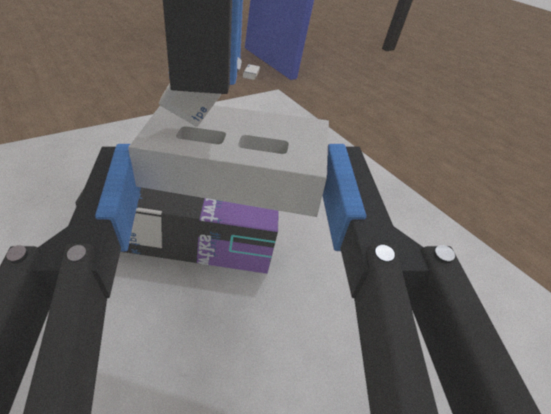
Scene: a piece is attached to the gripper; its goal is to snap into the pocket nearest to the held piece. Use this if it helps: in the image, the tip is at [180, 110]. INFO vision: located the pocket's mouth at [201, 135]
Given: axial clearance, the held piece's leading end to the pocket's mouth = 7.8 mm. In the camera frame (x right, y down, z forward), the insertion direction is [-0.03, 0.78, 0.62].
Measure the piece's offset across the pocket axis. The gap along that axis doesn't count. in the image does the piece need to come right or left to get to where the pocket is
right
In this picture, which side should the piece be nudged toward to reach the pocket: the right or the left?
It should be nudged toward the right.
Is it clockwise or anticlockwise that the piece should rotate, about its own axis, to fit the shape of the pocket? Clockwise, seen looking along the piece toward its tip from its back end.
Clockwise
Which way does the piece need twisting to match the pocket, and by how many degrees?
Clockwise, 6.9°
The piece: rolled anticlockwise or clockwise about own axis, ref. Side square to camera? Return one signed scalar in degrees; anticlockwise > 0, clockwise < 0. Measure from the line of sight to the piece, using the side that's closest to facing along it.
+7.0
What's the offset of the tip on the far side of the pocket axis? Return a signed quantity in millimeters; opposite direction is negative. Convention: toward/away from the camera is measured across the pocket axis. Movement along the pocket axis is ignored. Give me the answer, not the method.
+2.3
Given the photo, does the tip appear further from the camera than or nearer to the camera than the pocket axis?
Further
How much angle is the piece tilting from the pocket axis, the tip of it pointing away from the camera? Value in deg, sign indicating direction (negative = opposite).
+11.0
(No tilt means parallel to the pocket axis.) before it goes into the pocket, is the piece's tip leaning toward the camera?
no
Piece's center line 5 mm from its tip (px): [187, 99]
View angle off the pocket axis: 57.6°
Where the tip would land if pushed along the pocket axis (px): [181, 131]
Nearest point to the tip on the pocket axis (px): [200, 114]
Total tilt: 31.6°
